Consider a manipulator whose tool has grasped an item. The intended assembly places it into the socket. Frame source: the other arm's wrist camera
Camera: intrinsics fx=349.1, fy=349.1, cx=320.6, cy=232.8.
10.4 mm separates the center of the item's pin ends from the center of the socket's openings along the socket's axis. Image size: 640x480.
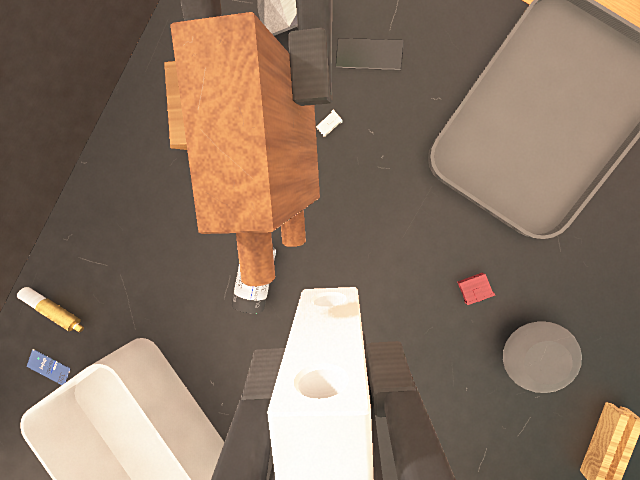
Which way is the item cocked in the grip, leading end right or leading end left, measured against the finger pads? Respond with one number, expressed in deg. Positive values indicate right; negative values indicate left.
0
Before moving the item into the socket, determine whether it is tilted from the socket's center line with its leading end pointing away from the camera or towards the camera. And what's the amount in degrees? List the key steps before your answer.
If it were straight, the item would be seen about 73° from end-on
It's seen about 74° from end-on
Its rear end leans 74 - 73 = 1° away from the camera, so its leading end points towards the camera
Answer: 1 degree towards
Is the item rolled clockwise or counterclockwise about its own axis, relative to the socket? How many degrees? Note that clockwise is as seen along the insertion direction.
6 degrees clockwise
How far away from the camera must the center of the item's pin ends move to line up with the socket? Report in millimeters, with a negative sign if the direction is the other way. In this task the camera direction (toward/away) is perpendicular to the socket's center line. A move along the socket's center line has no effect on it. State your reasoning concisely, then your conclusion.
Leading end at (279, 259), socket at (325, 330)
Gap along the axis ≈ 10.4 mm
Pushed straight in, it lands at (283, 297)
Its miss has a component of 37.3 px away from the camera
Scale that way ≈ 1.84 px/mm
Offset = 37.3 / 1.84 = 20.3 mm
Answer: -20.3
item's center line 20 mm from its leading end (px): (272, 181)
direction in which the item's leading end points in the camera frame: [0.06, 0.98, 0.21]
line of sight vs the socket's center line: 61 degrees
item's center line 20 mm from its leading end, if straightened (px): (271, 181)
